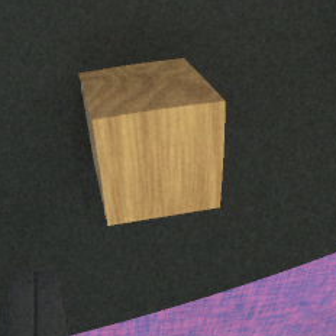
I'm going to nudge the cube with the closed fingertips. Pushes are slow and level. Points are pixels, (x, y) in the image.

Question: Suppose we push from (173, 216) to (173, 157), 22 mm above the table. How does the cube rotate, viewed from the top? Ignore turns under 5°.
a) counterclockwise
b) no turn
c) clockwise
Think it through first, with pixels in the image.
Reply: In the image, it goes mostly up.
The center of mass is at (149, 136). Projected to the push's height, it's at (146, 130).
The push's line passes right of the center of mass.
Pushing up, right of the center of mass, turns it counterclockwise.
Answer: a
